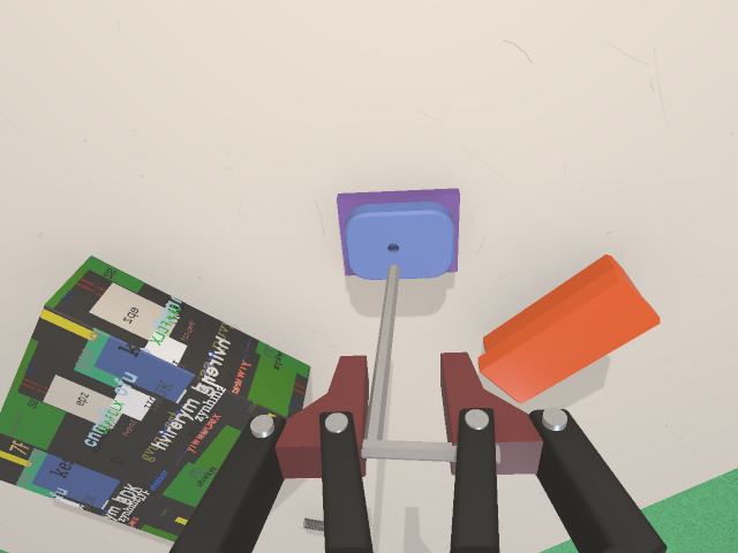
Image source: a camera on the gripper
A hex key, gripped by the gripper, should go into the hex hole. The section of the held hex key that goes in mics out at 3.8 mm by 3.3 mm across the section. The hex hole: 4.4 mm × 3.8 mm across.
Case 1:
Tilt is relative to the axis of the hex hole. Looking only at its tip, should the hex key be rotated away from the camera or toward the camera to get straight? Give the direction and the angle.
Toward the camera, 3°
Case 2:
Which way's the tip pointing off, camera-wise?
Away from the camera.
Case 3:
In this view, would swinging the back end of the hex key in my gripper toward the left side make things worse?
Yes
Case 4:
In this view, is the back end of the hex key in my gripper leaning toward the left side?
Yes
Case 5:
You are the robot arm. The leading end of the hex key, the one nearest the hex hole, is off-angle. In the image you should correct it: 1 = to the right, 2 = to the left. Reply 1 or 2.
2
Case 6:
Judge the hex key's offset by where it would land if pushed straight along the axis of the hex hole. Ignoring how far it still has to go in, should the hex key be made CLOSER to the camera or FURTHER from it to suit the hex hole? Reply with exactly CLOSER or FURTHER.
FURTHER
